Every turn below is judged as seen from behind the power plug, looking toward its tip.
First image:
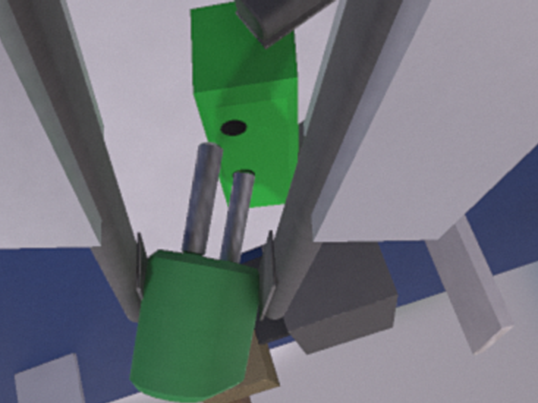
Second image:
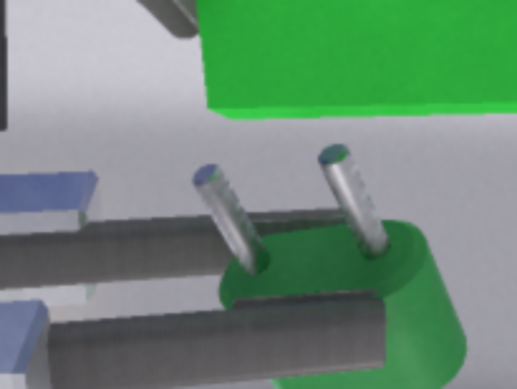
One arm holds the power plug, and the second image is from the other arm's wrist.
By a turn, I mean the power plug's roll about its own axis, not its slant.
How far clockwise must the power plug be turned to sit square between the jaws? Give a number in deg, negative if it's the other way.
+23.1
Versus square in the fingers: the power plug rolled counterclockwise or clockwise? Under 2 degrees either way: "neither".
Counterclockwise
